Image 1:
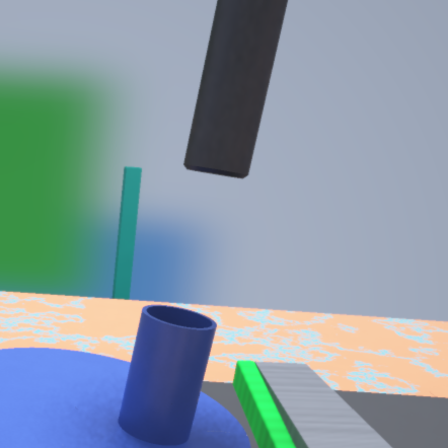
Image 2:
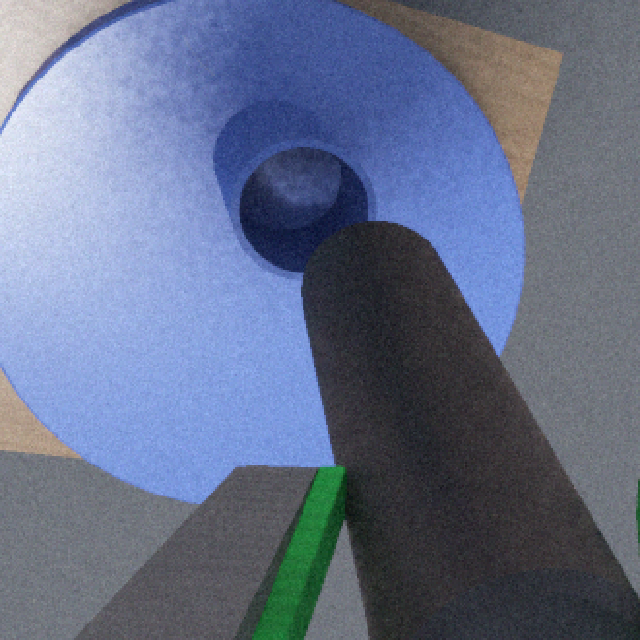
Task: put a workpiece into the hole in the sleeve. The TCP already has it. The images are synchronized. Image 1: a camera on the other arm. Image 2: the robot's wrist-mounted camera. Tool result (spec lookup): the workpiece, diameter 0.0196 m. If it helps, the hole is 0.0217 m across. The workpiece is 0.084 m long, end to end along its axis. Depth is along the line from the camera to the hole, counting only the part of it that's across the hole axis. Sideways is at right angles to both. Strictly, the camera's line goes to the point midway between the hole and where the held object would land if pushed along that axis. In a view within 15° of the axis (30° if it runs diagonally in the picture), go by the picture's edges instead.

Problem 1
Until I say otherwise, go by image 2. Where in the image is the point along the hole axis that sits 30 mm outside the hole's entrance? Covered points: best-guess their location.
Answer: [334, 261]
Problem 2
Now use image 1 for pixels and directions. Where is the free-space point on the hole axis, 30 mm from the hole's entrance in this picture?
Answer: [200, 226]
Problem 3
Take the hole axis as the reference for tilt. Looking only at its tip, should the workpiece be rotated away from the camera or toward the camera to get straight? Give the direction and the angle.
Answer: Away from the camera, 4.0°
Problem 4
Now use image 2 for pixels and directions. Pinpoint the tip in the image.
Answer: [374, 288]
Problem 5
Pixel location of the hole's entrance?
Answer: [305, 211]
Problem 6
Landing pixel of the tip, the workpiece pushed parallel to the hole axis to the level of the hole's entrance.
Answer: [321, 205]
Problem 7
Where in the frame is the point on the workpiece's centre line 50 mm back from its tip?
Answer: [442, 464]
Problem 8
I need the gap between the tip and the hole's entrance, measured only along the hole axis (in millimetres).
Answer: 46.9 mm
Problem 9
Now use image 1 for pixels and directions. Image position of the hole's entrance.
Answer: [179, 316]
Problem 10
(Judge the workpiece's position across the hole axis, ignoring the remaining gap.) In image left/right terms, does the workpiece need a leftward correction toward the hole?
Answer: Yes
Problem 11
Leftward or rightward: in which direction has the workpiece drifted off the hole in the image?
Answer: Rightward
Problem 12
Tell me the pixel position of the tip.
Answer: [214, 174]
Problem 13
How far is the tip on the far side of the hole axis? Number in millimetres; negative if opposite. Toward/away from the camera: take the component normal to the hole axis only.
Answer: -2.8
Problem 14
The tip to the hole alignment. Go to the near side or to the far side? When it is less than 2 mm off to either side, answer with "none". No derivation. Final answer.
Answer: Far side
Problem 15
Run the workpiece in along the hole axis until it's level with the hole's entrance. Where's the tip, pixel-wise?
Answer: [180, 319]
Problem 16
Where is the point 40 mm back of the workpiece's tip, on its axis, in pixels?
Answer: [244, 36]
